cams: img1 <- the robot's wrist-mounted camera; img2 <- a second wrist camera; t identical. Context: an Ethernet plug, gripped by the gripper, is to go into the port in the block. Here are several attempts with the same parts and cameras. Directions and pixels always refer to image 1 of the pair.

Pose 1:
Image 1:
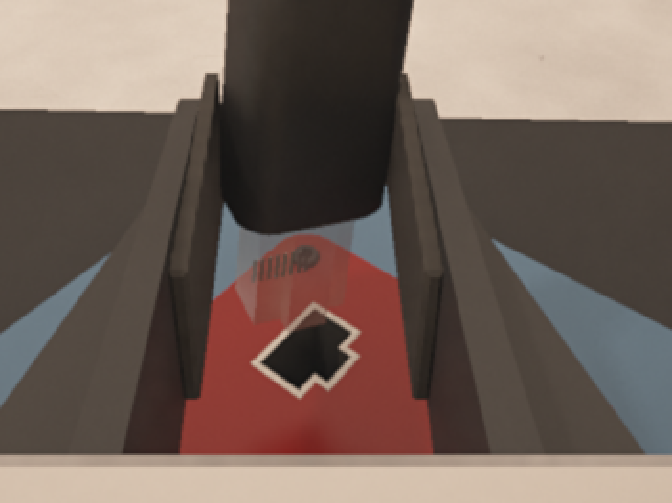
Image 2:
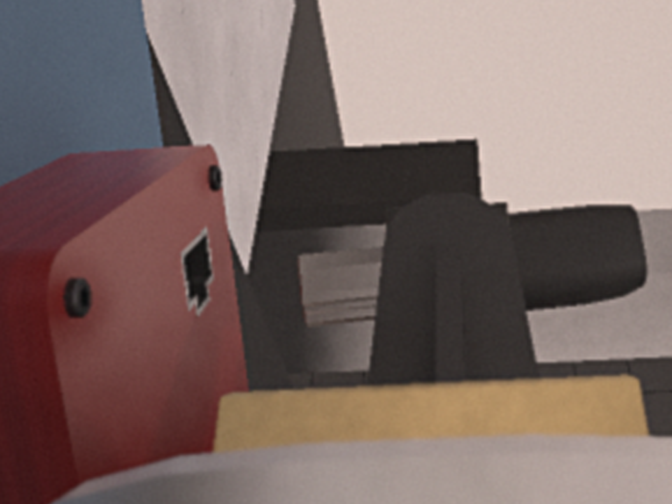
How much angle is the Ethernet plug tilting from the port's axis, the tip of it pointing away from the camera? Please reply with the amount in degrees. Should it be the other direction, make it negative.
-6.7
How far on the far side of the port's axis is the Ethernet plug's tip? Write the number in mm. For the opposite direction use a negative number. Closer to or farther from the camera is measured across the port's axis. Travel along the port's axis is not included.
-6
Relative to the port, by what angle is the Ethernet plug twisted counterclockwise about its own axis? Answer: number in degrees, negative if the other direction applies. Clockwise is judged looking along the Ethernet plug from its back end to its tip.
-28.6
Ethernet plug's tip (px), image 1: (289, 297)

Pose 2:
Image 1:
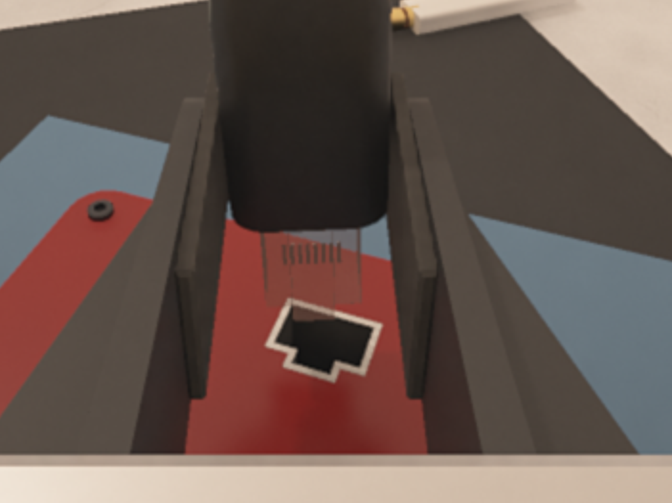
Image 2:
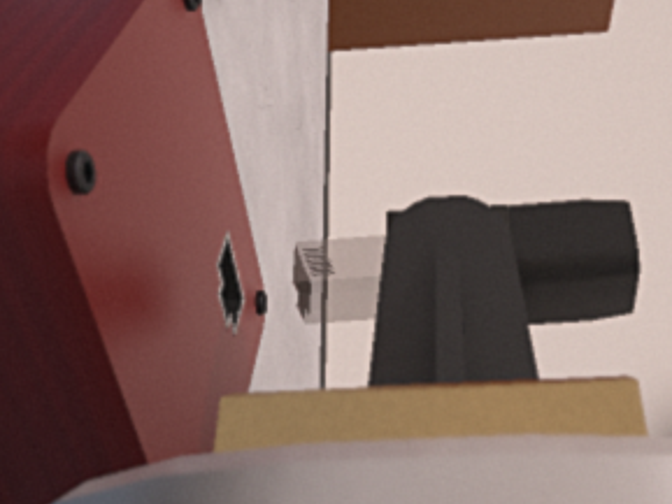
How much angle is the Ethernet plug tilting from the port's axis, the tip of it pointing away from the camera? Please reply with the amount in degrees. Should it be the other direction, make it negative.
-0.1
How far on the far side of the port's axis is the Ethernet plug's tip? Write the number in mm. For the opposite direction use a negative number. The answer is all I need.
-2
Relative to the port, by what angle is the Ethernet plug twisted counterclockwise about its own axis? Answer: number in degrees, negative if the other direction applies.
20.8
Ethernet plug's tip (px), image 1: (313, 285)

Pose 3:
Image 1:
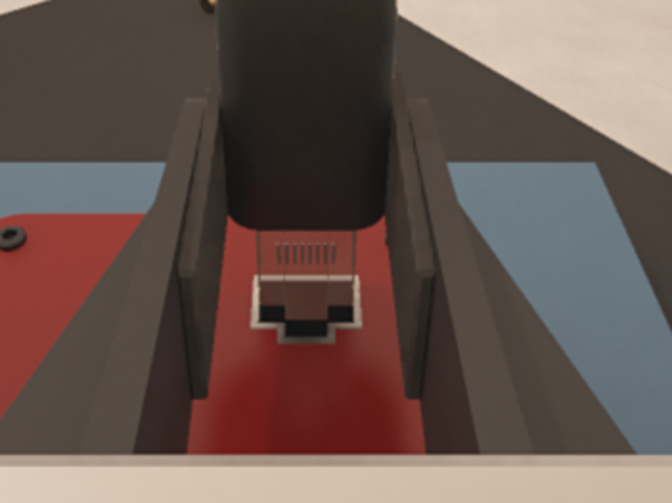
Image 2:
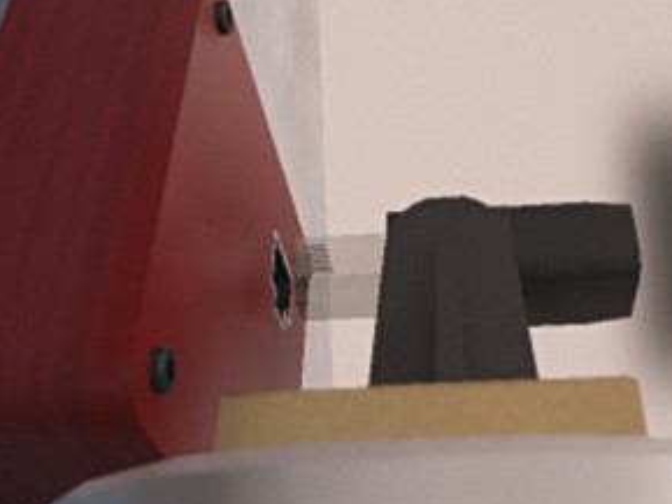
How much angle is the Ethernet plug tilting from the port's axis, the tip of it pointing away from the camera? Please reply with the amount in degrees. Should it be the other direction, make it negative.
0.0
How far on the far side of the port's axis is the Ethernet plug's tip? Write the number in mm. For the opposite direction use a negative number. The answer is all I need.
0
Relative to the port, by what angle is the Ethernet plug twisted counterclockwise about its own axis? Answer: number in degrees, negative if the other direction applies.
0.0
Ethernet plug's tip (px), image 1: (306, 285)

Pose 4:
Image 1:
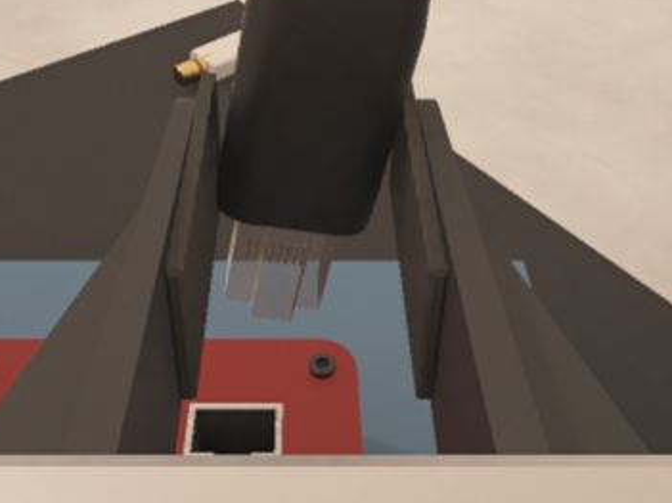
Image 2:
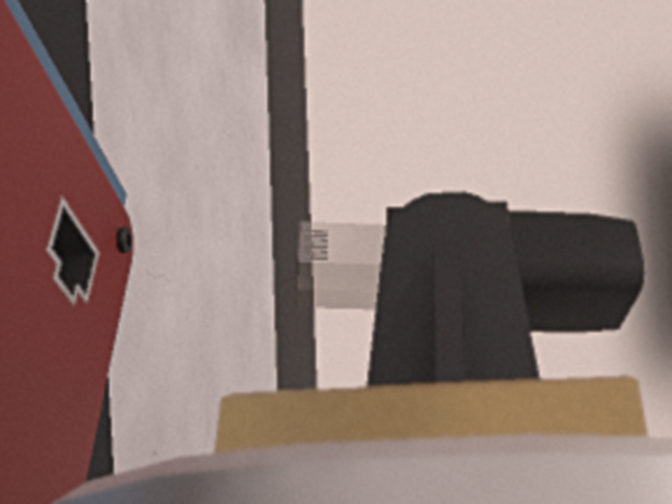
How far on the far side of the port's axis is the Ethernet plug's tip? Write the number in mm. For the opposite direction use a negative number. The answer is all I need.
-1
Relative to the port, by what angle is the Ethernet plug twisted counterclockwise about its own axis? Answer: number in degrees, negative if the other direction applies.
0.0
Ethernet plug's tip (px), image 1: (272, 284)

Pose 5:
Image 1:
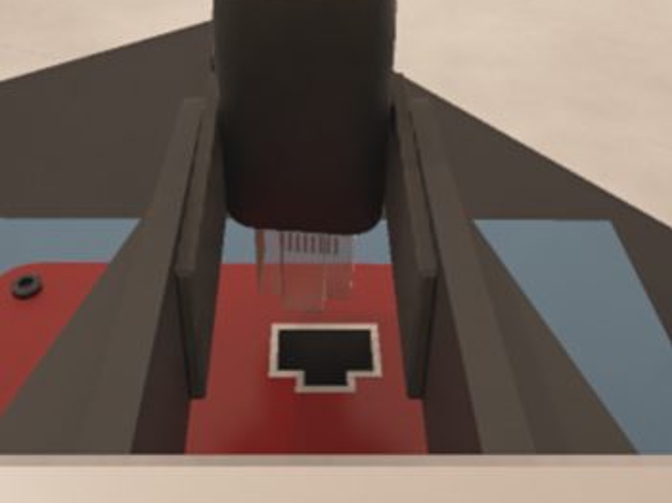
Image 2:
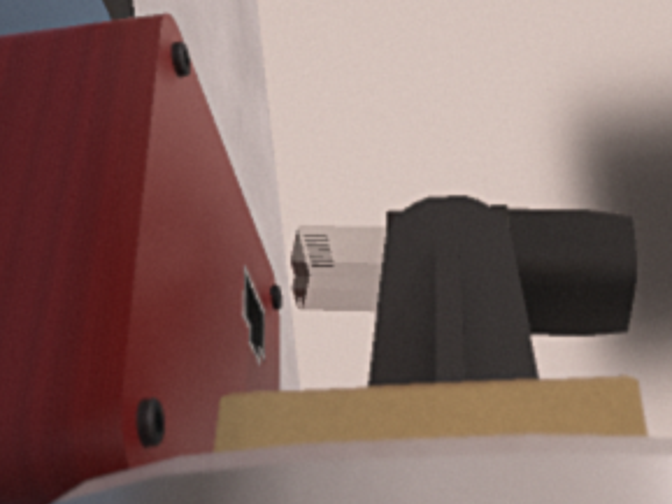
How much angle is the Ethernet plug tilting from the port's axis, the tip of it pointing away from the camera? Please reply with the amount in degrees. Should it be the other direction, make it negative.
10.2
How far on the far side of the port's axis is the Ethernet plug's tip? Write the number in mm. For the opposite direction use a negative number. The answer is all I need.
5
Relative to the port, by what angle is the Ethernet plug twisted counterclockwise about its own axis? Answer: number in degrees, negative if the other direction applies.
-5.3
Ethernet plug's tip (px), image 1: (306, 275)

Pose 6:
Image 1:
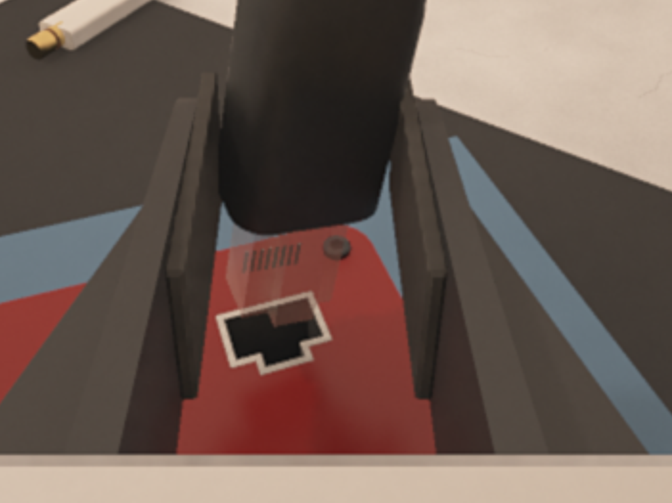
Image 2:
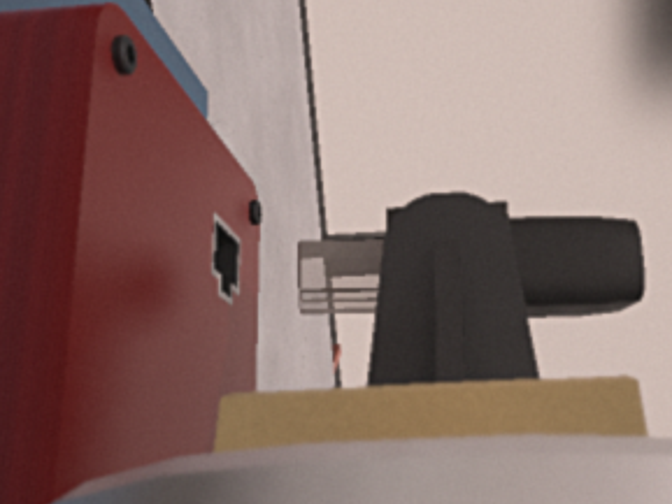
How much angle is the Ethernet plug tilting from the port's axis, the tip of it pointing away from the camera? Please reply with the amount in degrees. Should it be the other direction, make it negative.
-2.8
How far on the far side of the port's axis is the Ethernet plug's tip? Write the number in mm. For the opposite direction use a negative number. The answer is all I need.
-3
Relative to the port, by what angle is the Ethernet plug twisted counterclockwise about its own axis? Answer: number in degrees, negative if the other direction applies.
3.2
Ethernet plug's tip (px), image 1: (278, 290)
